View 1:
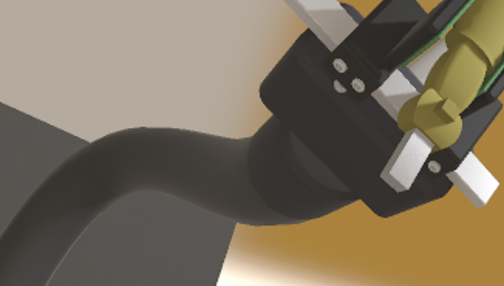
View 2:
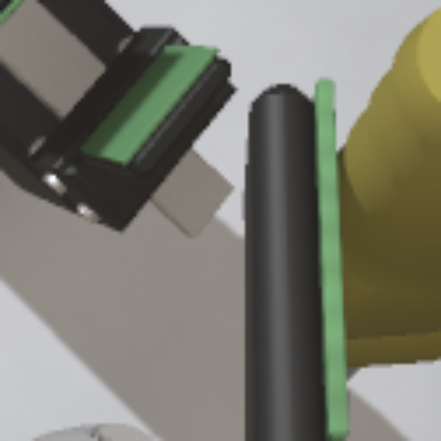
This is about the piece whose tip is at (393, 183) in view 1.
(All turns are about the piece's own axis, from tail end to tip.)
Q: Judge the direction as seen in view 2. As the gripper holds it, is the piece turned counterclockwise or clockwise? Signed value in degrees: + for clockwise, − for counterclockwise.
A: -5
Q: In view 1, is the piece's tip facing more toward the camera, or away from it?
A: Toward
